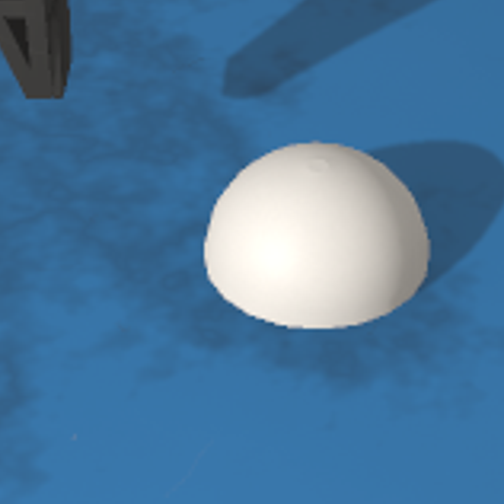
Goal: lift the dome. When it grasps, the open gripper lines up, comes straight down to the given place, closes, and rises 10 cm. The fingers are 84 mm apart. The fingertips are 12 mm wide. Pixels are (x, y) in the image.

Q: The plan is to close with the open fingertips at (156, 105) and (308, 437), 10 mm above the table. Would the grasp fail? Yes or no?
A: Yes
